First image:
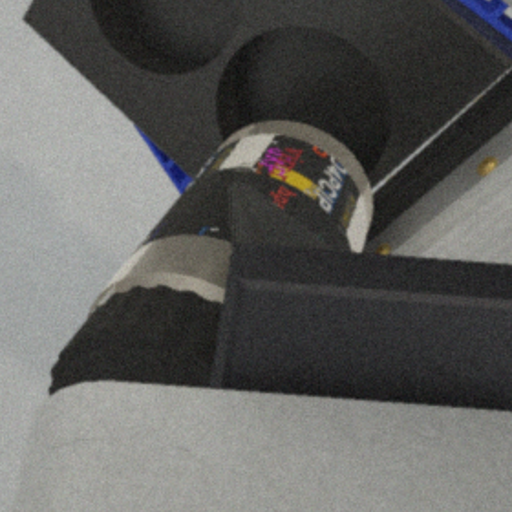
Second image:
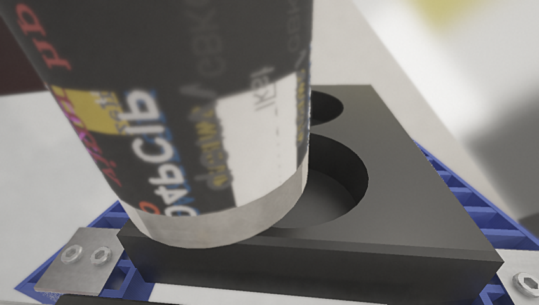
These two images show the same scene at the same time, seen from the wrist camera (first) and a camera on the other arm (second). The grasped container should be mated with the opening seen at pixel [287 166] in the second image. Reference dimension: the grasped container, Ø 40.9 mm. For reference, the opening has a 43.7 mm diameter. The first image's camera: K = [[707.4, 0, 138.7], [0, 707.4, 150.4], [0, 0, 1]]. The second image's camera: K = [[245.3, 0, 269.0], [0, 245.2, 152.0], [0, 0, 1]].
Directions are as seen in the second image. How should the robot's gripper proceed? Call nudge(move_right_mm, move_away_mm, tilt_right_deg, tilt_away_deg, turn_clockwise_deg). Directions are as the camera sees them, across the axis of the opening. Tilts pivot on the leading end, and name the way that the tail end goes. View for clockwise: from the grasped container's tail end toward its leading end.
nudge(17.3, 8.2, 2, 4, 0)
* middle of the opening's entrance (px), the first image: [298, 114]
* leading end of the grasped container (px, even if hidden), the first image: [288, 193]
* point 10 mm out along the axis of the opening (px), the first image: [286, 127]
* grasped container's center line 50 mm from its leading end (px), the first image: [223, 312]
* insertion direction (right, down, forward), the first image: [0.47, -0.35, 0.81]
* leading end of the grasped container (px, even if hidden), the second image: [221, 175]
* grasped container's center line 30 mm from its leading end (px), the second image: [188, 43]
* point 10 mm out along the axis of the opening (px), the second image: [286, 136]
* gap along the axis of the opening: 5.3 mm
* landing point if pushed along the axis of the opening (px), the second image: [224, 192]
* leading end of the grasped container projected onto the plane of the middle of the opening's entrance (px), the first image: [294, 185]
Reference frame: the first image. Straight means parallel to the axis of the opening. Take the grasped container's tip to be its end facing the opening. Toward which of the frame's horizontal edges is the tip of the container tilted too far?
Toward the top edge
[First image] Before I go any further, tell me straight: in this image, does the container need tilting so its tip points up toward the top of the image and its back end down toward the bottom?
No
